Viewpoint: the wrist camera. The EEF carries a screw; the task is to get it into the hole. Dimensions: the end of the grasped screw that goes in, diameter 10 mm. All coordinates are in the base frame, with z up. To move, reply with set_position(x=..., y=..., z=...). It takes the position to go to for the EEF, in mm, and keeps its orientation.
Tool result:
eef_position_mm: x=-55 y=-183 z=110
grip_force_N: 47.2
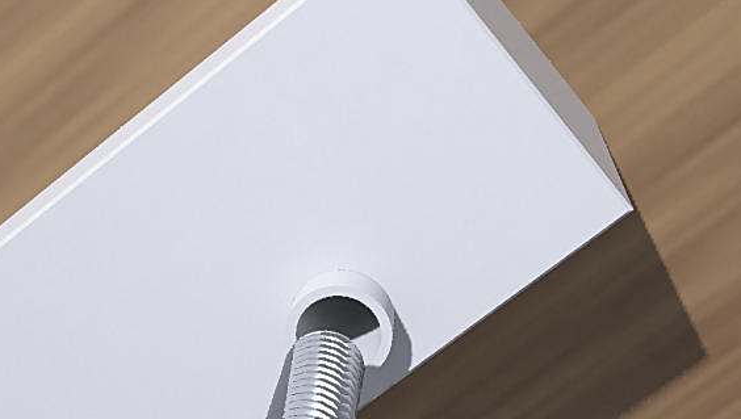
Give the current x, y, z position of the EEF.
x=-55 y=-183 z=110
